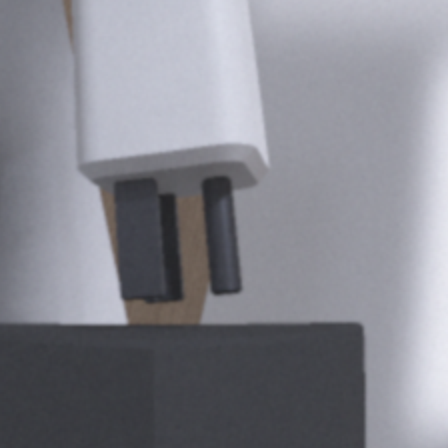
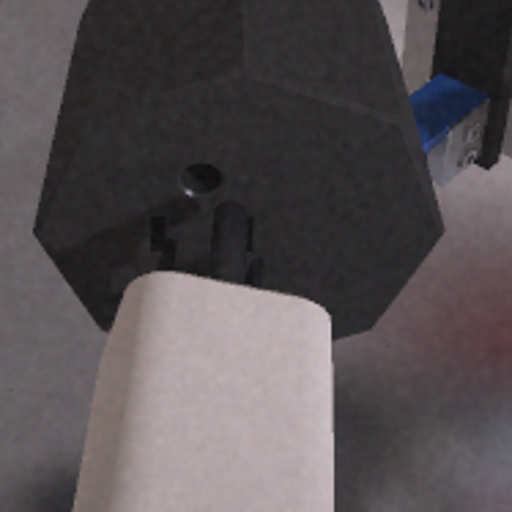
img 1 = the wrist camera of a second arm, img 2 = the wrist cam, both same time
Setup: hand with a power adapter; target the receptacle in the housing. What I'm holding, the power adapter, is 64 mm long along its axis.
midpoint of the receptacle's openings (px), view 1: x=193, y=328
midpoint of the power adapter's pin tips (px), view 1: x=187, y=298
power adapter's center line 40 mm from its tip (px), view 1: x=167, y=52
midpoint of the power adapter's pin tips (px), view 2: x=219, y=237
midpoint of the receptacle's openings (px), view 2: x=200, y=211
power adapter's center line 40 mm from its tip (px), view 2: x=198, y=484
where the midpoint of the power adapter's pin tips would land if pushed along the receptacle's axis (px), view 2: x=219, y=215
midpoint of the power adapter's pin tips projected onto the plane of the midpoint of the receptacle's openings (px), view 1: x=188, y=329

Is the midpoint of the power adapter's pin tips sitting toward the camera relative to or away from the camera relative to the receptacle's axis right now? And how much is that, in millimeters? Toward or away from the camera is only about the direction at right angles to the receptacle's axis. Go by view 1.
toward, 2.8 mm

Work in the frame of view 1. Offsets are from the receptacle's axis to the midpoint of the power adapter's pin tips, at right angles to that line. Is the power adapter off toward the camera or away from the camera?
toward the camera

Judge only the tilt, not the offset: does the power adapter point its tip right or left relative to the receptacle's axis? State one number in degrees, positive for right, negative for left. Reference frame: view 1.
4

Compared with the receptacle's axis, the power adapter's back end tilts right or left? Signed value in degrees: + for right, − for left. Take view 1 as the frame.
-4

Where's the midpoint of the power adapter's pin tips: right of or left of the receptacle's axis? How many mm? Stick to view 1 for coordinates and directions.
left, 0.8 mm

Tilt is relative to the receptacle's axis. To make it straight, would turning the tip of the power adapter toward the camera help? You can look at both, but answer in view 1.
No

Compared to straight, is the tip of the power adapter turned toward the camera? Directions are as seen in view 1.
Yes

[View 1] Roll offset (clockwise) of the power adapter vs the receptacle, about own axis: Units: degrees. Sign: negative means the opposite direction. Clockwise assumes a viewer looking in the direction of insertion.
15

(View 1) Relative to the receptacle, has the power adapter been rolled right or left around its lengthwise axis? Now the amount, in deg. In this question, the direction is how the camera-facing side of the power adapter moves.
left, 15°

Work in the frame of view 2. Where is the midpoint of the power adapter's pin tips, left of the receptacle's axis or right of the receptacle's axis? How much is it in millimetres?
right, 2.7 mm

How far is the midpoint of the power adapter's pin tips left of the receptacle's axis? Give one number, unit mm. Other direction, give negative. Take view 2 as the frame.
-2.7

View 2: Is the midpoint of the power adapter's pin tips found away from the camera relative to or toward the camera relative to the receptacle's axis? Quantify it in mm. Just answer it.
away, 0.9 mm

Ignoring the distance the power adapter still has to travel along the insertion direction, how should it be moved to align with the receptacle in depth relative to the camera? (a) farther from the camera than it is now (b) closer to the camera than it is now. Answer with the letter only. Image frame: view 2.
b
